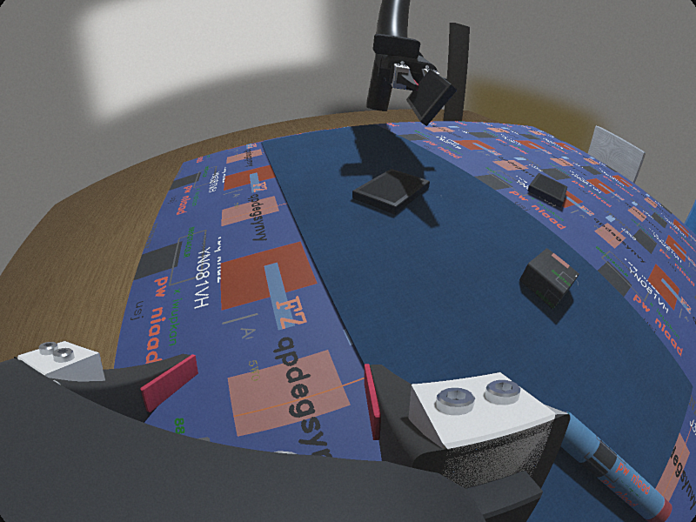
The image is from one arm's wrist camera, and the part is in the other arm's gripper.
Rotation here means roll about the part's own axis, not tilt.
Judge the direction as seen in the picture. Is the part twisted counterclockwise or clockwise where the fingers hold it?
Clockwise
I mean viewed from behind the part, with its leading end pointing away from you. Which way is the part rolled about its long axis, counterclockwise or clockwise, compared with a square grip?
Counterclockwise
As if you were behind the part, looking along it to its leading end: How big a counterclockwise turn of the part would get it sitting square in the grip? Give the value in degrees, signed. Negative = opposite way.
-25.8
